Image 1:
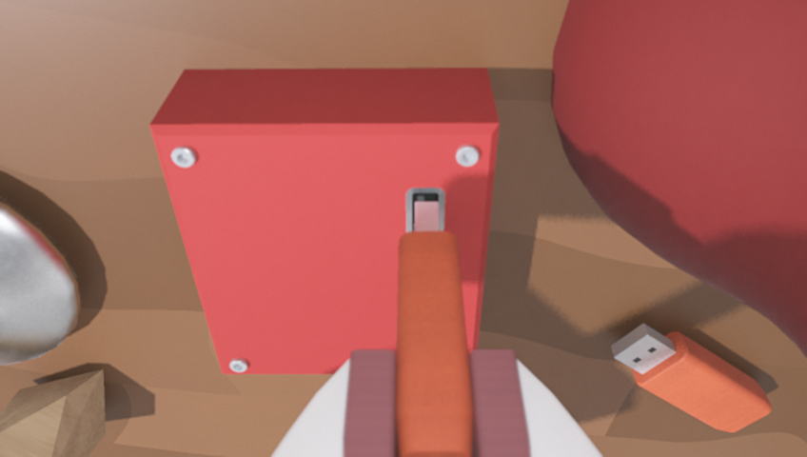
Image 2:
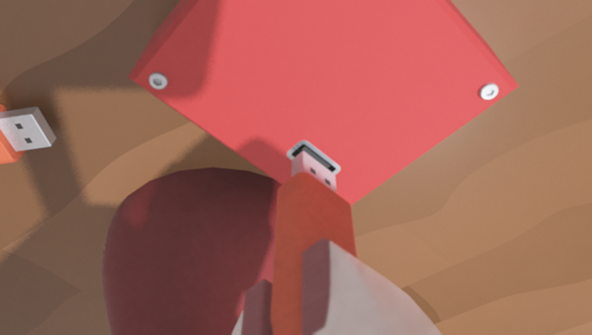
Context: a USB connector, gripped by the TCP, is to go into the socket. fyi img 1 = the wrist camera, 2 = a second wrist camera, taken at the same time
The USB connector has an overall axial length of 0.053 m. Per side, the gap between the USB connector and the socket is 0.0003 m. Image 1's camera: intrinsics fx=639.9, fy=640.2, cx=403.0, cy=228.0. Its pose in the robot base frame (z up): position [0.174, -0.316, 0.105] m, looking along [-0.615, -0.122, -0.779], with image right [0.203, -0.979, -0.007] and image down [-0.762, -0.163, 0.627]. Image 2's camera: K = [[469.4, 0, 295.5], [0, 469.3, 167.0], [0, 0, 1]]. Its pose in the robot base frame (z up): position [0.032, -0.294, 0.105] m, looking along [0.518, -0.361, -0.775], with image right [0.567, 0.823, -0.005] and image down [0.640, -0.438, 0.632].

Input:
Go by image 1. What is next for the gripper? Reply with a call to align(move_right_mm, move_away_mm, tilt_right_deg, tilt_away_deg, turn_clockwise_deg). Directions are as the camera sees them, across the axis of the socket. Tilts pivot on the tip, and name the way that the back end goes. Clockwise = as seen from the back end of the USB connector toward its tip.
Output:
align(-0.2, 0.0, 0, 0, 0)
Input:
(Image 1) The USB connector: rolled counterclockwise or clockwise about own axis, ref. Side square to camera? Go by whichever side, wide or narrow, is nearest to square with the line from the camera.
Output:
clockwise
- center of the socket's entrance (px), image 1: (425, 218)
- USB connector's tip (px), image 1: (426, 225)
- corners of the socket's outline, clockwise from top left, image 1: (412, 192), (438, 192), (437, 242), (412, 243)
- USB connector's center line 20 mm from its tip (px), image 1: (428, 300)
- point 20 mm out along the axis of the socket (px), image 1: (427, 290)
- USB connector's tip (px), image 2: (313, 167)
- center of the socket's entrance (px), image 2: (313, 161)
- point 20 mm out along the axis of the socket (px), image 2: (316, 214)
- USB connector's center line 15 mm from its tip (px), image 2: (315, 206)
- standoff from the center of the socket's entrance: 2.3 mm
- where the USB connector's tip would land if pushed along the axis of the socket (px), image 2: (313, 161)
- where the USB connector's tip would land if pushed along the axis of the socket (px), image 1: (426, 218)
